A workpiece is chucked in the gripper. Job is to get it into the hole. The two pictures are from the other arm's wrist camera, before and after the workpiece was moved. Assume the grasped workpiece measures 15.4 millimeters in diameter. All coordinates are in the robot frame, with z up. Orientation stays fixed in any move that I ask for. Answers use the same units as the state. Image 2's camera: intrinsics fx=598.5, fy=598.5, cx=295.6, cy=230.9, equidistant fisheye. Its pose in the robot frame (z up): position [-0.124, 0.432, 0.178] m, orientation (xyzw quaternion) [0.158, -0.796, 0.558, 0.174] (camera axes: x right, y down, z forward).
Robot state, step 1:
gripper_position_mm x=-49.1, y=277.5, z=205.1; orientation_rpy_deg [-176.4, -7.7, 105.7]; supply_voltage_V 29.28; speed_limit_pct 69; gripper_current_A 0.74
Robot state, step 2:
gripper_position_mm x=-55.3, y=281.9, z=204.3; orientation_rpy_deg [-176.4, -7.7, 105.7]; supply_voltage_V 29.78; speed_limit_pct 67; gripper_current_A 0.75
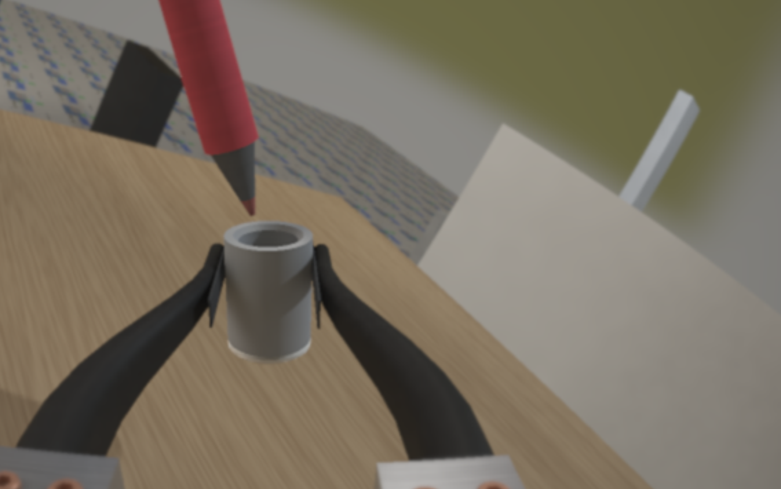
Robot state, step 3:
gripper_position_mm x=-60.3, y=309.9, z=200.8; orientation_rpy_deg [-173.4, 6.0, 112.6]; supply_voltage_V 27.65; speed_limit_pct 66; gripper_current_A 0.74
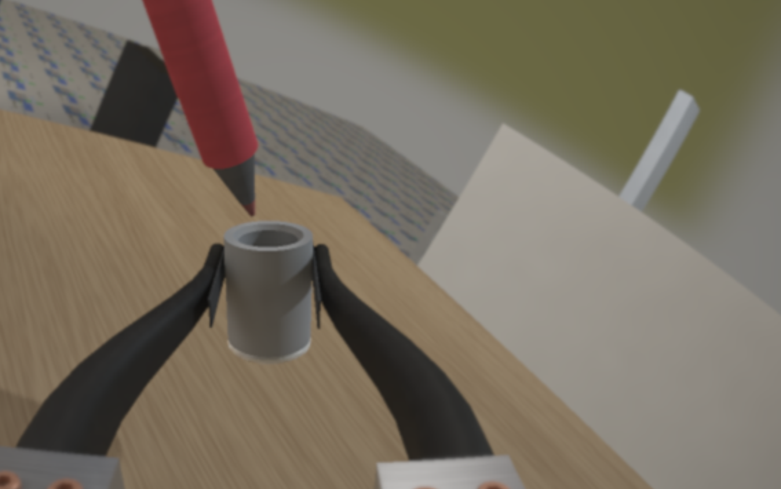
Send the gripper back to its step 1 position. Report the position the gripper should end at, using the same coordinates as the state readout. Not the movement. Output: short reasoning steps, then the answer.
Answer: Now at x=-60.3, y=309.9, z=200.8
Move by x=11.2, y=-32.4, z=4.3
x: -60.3 + 11.2 = -49.1
y: 309.9 - 32.4 = 277.5
z: 200.8 + 4.3 = 205.1
So: x=-49.1, y=277.5, z=205.1
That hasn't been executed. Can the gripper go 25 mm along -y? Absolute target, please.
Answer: x=-60.3, y=284.9, z=200.8
